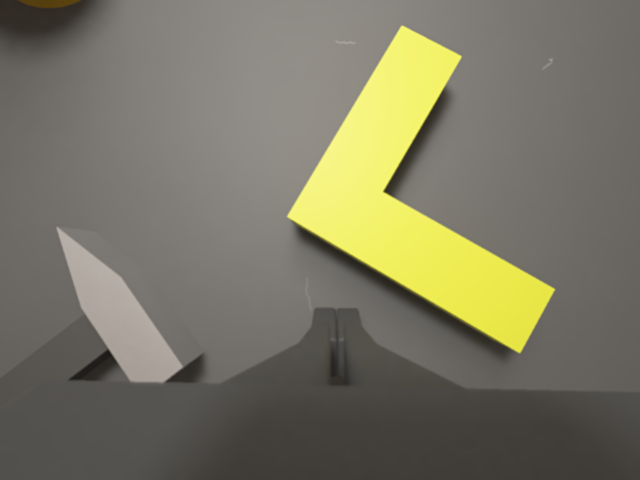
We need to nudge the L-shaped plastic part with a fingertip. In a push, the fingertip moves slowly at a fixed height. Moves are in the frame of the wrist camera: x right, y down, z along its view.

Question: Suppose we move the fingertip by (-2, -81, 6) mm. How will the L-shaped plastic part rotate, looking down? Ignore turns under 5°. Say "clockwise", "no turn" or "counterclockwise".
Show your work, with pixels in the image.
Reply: The push goes from (336, 323) to (332, 150).
In the image, it goes mostly up.
The center of mass is at (402, 199).
The push's line passes left of the center of mass.
Pushing up, left of the center of mass, turns it clockwise.
Answer: clockwise
